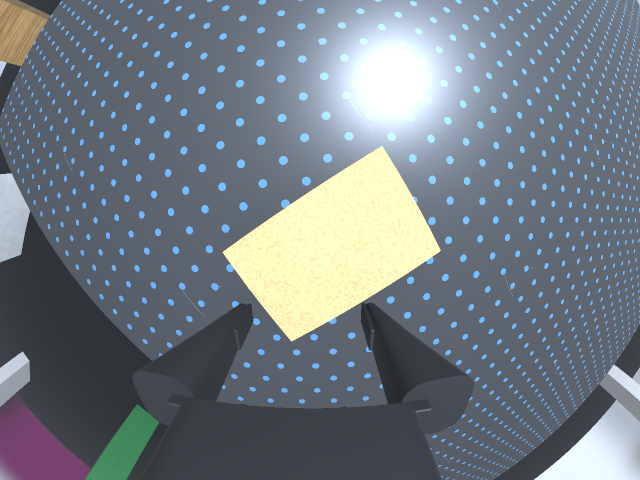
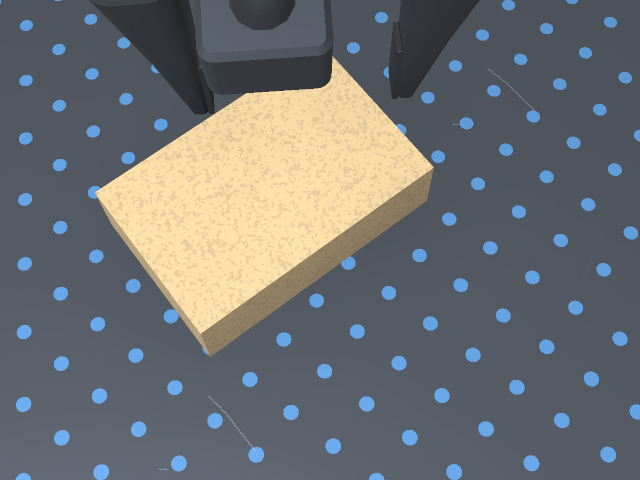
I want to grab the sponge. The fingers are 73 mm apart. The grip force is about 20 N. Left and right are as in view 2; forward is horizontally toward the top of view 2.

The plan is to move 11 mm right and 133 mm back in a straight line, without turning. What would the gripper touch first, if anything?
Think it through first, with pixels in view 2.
Path of the gripper's tip: [302, 92] to [329, 412]
Height above the table: 17 mm to 17 mm
After 9 mm, a finger hits the sponge at [194, 97].
Answer: The sponge
